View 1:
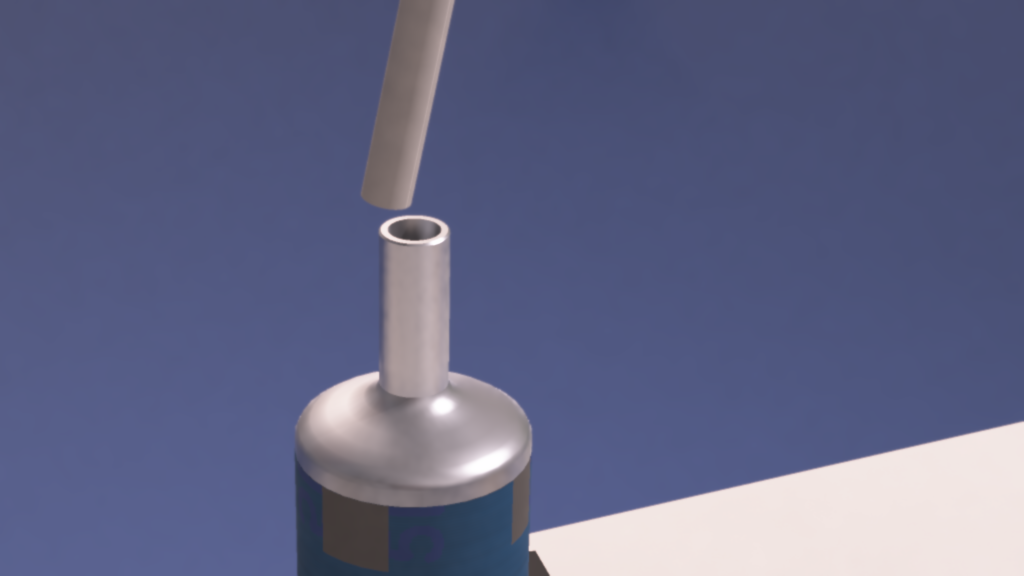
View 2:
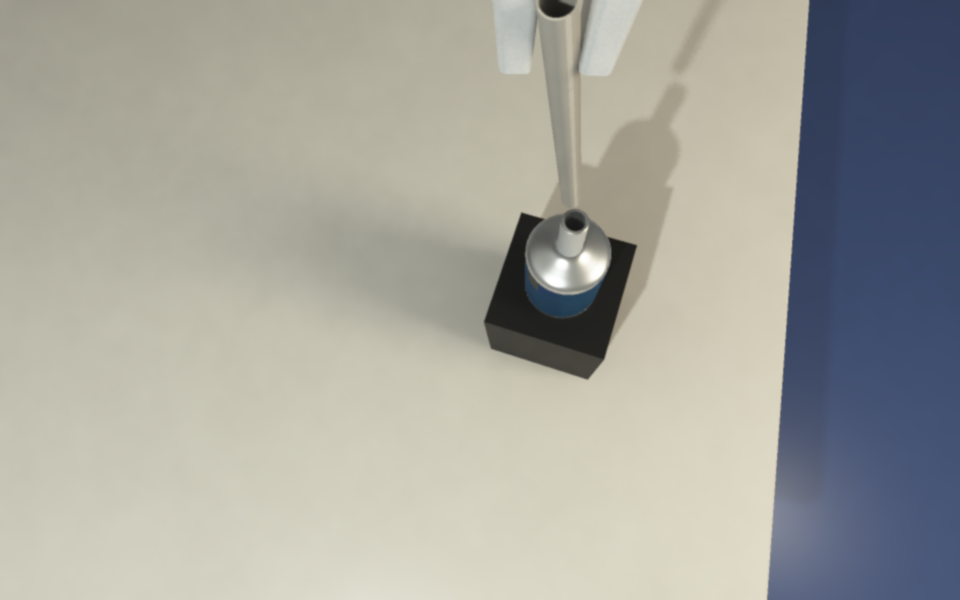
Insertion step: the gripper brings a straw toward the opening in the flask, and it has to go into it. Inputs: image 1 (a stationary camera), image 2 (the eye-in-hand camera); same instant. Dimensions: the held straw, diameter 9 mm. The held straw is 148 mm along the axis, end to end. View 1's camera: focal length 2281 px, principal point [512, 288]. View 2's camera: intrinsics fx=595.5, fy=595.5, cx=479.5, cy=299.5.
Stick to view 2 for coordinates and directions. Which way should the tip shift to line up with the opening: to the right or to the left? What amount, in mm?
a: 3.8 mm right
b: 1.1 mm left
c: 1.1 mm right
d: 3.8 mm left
a
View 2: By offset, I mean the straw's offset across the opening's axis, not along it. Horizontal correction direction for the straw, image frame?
right
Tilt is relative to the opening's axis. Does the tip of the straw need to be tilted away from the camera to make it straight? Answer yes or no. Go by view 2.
no
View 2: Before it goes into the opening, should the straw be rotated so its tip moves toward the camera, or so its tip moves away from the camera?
It should be rotated so its tip moves toward the camera.
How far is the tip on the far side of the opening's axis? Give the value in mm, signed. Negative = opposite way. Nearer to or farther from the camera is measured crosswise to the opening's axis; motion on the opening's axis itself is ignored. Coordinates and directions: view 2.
6.8
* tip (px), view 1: [386, 198]
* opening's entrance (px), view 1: [414, 229]
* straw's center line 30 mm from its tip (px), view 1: [418, 40]
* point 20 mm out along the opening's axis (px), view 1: [414, 126]
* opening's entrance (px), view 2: [575, 221]
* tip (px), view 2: [571, 198]
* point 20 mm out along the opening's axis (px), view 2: [579, 203]
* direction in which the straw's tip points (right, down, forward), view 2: [0.17, 0.11, 0.98]
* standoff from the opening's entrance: 8.7 mm
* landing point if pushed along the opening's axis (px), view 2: [569, 206]
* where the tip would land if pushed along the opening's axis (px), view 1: [386, 243]
